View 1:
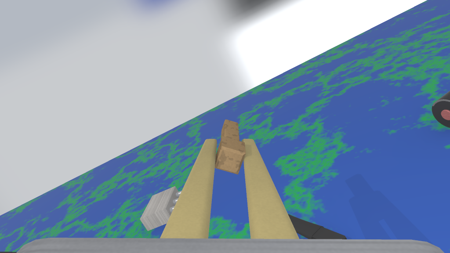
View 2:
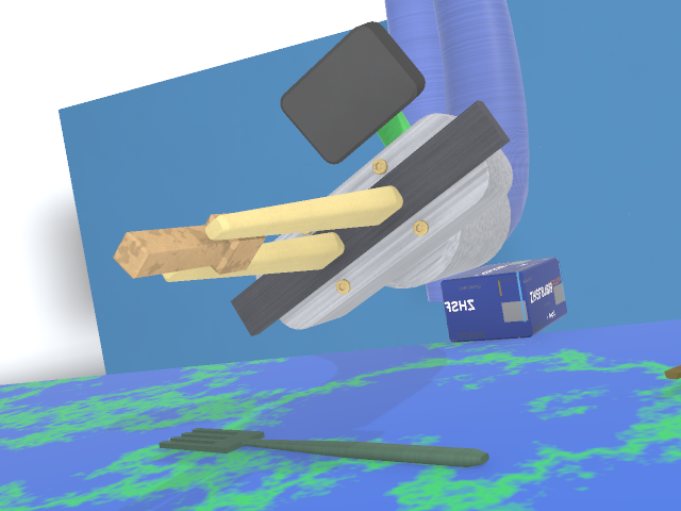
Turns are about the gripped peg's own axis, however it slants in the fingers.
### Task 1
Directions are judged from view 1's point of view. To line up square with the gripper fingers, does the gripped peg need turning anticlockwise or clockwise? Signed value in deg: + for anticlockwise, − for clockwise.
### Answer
17
